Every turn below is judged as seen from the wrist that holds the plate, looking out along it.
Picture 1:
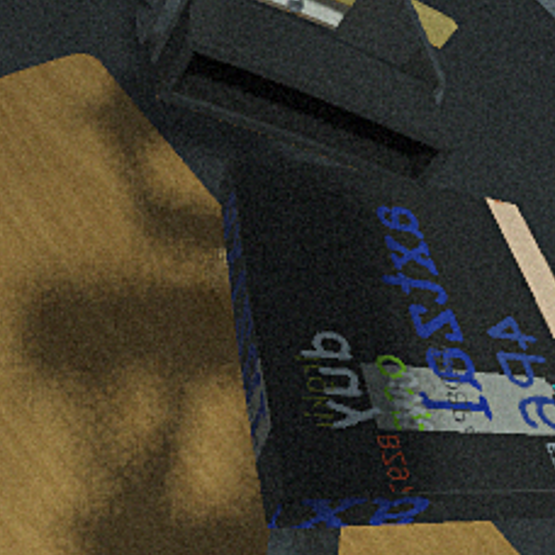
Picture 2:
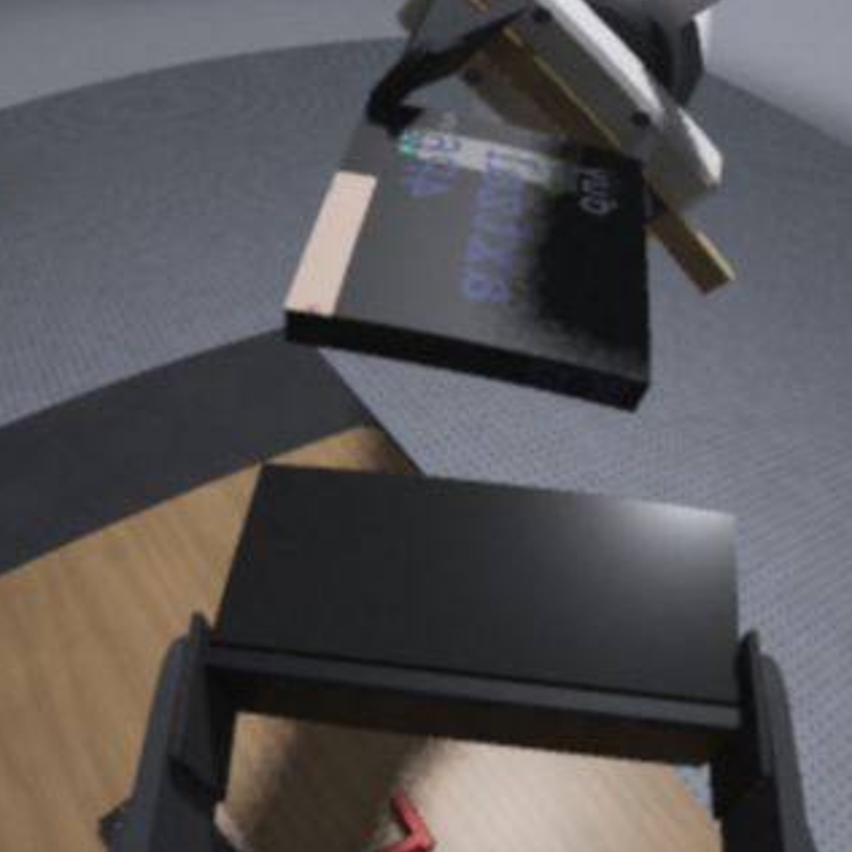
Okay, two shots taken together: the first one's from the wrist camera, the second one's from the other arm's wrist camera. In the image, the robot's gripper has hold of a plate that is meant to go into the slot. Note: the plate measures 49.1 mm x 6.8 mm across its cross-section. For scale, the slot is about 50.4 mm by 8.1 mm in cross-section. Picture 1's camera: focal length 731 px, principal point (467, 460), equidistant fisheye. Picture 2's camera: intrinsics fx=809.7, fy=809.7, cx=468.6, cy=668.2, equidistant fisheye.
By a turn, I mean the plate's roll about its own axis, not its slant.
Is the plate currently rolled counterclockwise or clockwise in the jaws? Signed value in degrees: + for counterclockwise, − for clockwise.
-29
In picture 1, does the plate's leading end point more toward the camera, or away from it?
away
